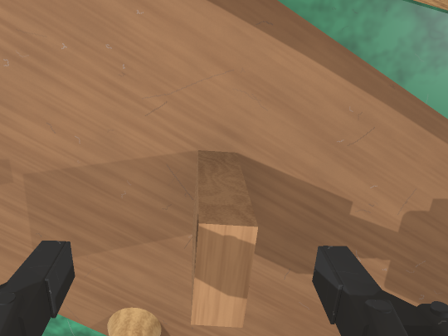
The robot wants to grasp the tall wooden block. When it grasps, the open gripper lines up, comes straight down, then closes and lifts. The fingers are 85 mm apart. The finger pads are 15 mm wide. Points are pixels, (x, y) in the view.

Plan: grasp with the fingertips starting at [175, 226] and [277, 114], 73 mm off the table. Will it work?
No
